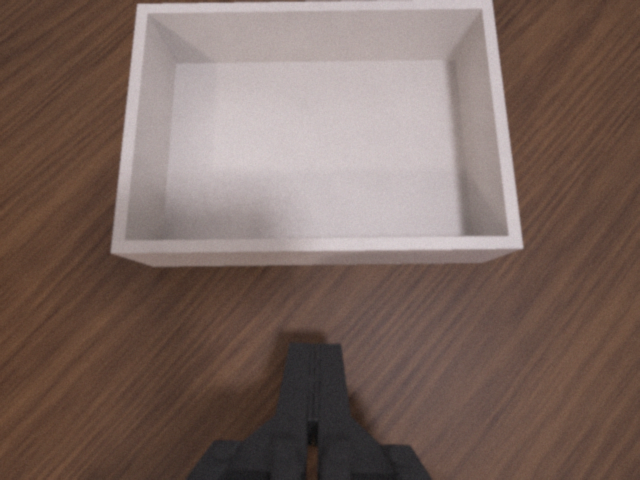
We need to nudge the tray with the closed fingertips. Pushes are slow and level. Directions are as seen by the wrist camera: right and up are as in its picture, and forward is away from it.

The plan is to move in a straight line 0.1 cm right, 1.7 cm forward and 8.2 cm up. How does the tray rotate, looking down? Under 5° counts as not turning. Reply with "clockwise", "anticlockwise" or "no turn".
no turn
